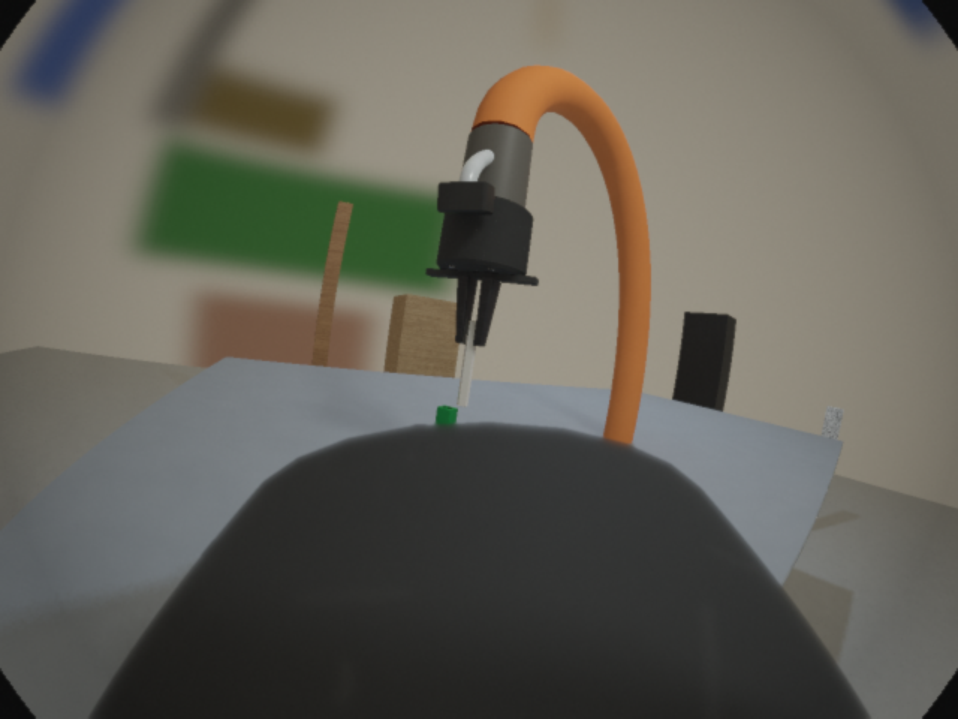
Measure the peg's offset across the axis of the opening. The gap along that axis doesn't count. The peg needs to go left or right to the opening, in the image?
Left
